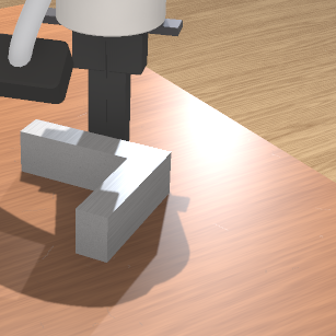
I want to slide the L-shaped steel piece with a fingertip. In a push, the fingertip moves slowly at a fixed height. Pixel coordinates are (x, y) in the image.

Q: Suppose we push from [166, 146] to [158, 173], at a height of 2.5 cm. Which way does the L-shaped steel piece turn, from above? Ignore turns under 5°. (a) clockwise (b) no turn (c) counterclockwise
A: a
